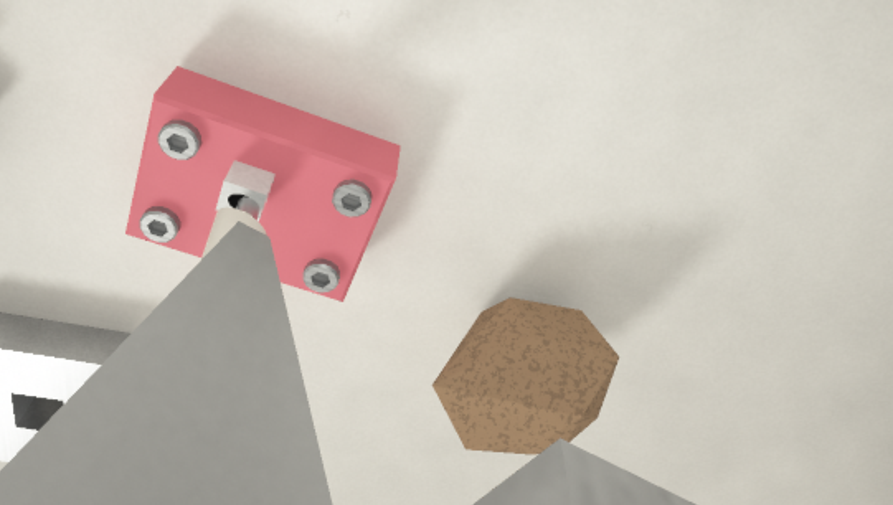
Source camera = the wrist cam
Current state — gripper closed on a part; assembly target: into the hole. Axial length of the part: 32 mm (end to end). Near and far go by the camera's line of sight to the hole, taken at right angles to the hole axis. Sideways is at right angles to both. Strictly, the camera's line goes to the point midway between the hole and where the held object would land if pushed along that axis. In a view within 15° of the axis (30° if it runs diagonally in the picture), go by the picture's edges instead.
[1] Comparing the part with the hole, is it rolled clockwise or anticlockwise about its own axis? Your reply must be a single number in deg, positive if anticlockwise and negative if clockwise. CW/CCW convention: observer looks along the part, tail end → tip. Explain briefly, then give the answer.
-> Across its tip, its midline runs from x=240, y=198 to x=258, y=212
Matched to the hole, that would run from x=238, y=201 to x=261, y=208
So it's rolled about 25° clockwise
=> -25
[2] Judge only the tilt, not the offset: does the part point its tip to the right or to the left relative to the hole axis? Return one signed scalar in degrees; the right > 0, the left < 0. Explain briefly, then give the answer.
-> Tip at x=249, y=205
10 mm back along its center line: x=235, y=246
If it were straight, that would be at x=233, y=243
The difference has a component of 3.4 px to the right
At about 7.2 px/mm, that's 3.4 / 7.2 = 0.5 mm
Its tail end leans asin(0.5 / 10) = 3° that way, so its tip points to the left
=> -3
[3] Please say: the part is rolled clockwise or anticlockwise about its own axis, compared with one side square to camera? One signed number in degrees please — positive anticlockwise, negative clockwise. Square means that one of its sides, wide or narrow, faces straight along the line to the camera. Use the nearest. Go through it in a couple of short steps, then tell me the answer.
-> Across its tip, its midline runs from x=240, y=198 to x=258, y=212
Square to the camera, that would run from x=238, y=201 to x=261, y=209
So it's rolled about 23° clockwise
=> -23
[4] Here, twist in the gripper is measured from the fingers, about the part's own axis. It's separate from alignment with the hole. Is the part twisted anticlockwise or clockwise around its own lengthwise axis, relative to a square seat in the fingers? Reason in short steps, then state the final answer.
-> Across its tip, its midline runs from x=240, y=198 to x=258, y=212
Square in the fingers, that would run from x=239, y=199 to x=260, y=210
So it's rolled about 11° clockwise
=> Clockwise
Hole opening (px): x=241, y=202
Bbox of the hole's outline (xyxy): [227, 193, 254, 211]
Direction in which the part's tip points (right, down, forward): [0.00, -0.58, 0.81]
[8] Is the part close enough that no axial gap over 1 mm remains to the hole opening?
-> Yes
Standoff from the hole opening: 0.3 mm
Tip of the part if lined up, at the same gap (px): x=240, y=203
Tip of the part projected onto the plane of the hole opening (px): x=250, y=204
